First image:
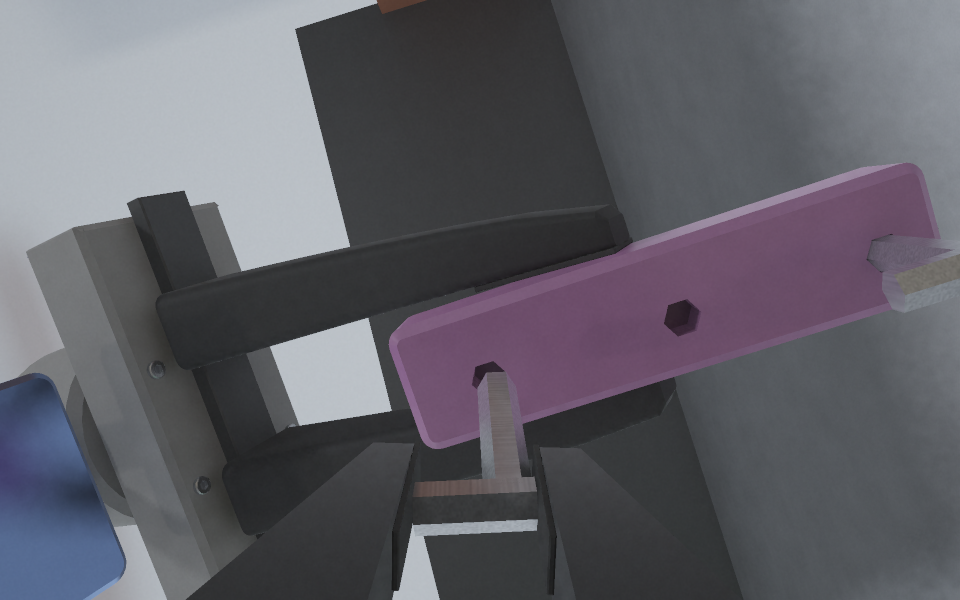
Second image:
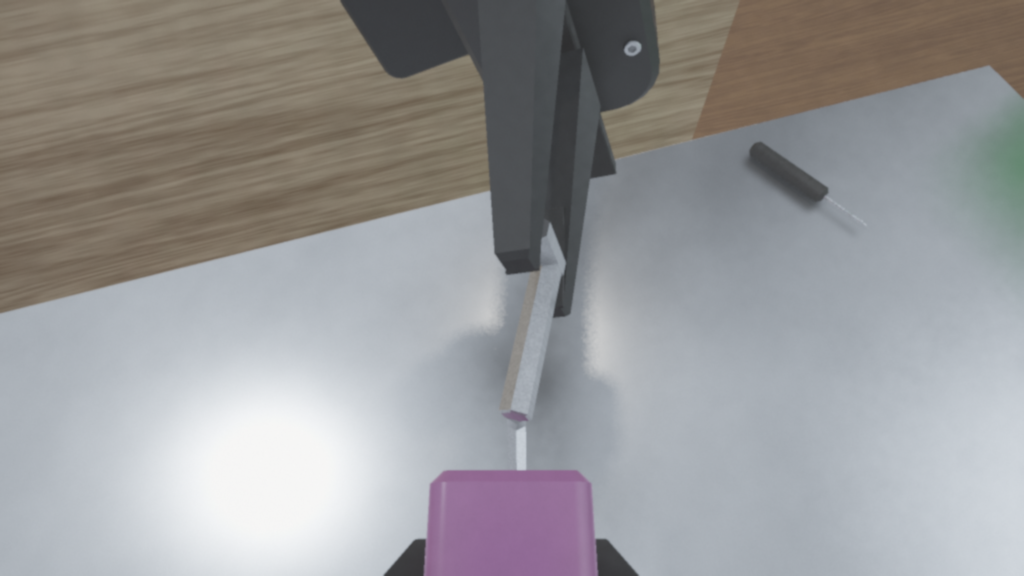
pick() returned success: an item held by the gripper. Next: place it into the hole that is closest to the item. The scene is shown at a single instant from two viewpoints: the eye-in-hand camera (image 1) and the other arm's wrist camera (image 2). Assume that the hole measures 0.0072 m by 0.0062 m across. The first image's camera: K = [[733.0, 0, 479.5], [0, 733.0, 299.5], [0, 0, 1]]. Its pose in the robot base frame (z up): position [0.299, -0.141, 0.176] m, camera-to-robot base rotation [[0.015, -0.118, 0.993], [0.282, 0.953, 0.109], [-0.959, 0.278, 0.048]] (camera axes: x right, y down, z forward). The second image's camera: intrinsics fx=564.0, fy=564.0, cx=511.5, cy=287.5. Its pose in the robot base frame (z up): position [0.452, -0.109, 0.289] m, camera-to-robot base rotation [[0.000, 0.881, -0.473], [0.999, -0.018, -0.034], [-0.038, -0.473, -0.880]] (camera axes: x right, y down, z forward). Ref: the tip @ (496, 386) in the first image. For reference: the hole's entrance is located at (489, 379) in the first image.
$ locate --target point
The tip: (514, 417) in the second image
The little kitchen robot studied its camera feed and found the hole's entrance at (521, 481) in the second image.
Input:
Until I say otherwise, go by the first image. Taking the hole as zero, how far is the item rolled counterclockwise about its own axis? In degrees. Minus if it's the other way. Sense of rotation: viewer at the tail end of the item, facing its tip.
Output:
-16.9
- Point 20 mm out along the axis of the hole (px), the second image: (520, 372)

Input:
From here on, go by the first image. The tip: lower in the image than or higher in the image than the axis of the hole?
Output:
Higher

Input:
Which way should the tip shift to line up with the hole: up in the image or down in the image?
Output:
Down
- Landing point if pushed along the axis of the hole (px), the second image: (515, 483)
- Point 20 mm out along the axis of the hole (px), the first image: (483, 408)
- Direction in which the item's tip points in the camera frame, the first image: [-0.03, -0.32, 0.95]
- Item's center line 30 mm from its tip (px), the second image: (544, 280)
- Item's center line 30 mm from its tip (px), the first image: (507, 483)
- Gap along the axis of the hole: 12.0 mm
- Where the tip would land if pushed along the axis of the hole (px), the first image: (498, 370)
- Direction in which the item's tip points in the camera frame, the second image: [-0.21, 0.87, -0.44]

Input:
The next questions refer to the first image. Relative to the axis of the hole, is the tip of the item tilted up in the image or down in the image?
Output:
Up

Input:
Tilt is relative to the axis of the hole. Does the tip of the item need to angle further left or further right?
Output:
Further right
